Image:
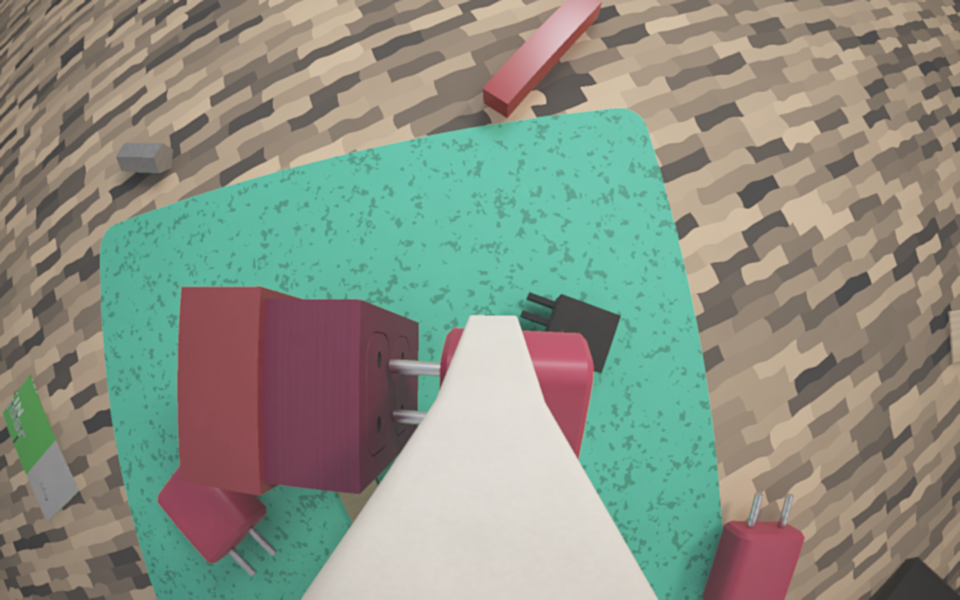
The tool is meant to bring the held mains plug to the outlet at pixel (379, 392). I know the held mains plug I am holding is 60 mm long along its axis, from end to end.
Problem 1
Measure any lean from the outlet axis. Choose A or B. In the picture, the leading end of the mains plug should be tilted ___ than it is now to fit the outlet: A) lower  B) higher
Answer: A
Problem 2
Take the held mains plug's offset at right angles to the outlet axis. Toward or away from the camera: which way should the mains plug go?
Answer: Toward the camera
